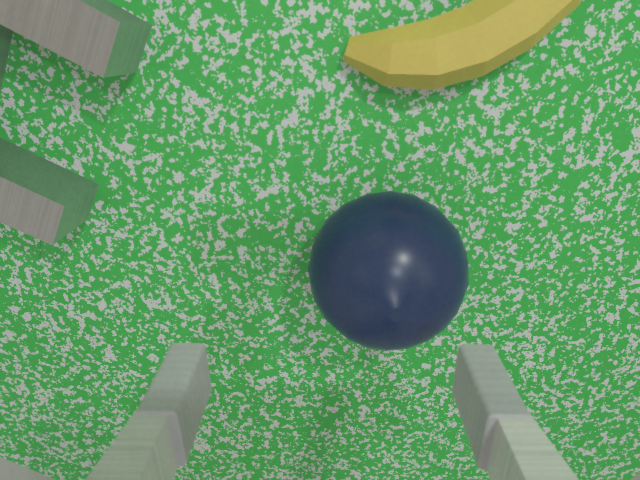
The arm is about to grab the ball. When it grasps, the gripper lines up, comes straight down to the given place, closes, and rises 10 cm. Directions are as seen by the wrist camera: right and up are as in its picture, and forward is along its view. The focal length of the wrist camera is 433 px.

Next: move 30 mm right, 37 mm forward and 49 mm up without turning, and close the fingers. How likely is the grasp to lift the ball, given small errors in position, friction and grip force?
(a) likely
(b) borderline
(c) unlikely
c
